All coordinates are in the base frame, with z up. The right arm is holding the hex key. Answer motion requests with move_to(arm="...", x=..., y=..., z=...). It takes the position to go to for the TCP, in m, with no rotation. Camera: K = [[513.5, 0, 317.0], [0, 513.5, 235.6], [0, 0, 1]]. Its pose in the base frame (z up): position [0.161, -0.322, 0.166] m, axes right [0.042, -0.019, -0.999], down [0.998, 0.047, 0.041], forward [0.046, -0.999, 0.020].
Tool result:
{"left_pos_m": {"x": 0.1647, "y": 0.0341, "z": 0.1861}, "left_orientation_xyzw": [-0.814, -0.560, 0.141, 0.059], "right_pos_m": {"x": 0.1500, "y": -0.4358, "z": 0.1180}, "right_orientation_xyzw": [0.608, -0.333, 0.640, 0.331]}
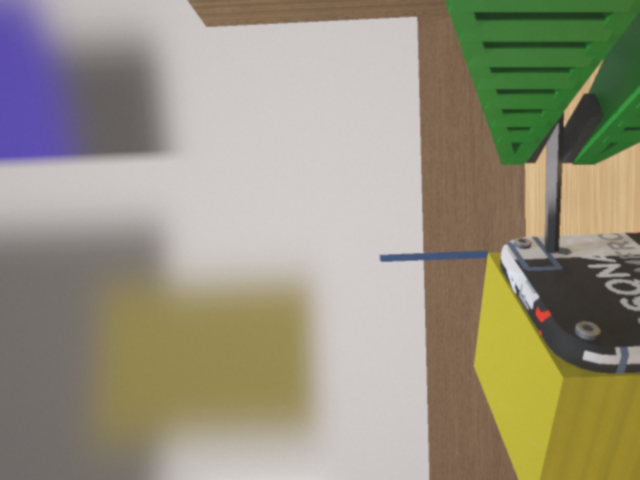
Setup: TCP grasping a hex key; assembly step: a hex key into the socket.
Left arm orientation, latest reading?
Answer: [-0.814, -0.560, 0.141, 0.059]

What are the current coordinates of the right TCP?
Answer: {"x": 0.1500, "y": -0.4358, "z": 0.1180}

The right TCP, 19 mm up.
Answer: move_to(arm="right", x=0.1500, y=-0.4358, z=0.1370)

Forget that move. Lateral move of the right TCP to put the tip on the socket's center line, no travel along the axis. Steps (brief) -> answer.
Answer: Now at {"x": 0.1500, "y": -0.4358, "z": 0.1180}
Move by {"x": -0.0001, "y": -0.0001, "z": -0.0029}
x: 0.1500 - 0.0001 = 0.1499
y: -0.4358 - 0.0001 = -0.4359
z: 0.1180 - 0.0029 = 0.1151
So: move_to(arm="right", x=0.1499, y=-0.4359, z=0.1151)
